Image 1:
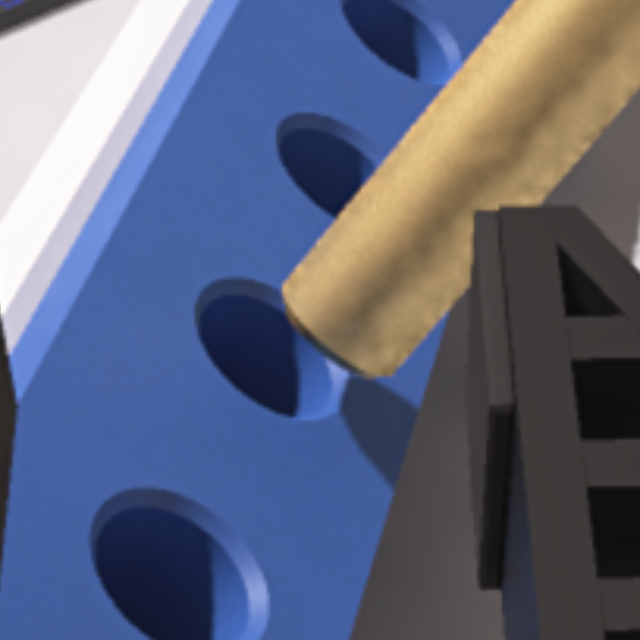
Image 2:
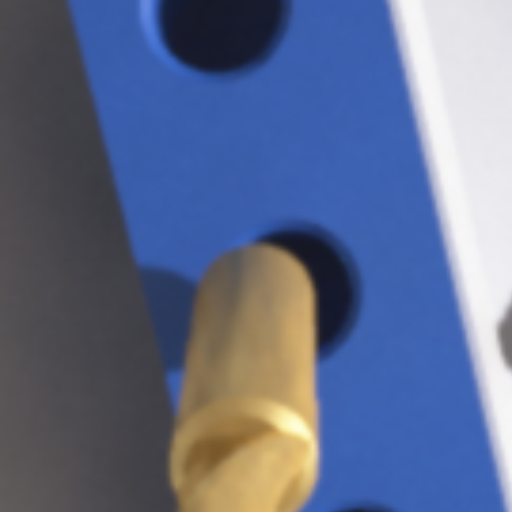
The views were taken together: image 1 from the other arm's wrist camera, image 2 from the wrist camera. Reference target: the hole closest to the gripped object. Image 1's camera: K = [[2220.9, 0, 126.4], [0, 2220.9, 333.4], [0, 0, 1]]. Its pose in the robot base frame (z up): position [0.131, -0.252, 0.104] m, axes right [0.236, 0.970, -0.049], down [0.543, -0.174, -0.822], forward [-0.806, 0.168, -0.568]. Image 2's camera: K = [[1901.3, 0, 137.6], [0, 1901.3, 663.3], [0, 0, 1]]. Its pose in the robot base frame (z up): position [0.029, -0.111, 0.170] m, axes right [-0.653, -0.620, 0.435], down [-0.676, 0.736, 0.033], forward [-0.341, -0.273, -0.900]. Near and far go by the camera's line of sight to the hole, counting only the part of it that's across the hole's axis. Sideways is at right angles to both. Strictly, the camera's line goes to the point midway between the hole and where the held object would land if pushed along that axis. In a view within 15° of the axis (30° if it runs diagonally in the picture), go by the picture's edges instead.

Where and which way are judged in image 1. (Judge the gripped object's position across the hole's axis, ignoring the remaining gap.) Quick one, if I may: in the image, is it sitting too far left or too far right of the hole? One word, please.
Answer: right

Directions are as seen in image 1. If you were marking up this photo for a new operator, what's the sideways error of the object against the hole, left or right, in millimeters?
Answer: Right, 3.4 mm

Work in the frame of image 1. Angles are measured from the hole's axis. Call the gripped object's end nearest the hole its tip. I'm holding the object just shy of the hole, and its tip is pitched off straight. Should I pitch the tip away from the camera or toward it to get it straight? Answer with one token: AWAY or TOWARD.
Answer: AWAY

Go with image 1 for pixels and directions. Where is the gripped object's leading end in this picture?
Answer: [330, 338]

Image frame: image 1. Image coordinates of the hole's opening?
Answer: [272, 347]

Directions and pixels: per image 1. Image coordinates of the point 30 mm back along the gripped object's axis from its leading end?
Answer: [552, 74]

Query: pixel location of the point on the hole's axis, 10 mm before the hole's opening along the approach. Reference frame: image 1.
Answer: [333, 275]

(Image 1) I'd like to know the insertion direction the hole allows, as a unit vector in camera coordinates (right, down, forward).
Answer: [-0.48, 0.62, 0.62]

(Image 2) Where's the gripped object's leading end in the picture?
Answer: [254, 298]

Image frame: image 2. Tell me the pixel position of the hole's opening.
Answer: [287, 295]

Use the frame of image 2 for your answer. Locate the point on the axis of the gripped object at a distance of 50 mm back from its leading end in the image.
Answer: [242, 479]

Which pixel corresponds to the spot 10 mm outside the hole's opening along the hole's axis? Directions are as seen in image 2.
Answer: [284, 295]

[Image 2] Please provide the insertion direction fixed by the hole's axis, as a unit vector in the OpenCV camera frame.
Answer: [0.11, -0.19, 0.98]

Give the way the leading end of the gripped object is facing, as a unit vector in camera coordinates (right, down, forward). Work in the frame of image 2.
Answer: [0.07, -0.47, 0.88]

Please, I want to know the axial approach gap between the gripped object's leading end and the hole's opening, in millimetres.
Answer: 4.7 mm

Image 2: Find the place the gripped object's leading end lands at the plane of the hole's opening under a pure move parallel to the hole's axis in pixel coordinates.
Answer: [256, 298]

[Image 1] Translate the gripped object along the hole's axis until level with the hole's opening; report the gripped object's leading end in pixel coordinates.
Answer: [301, 371]
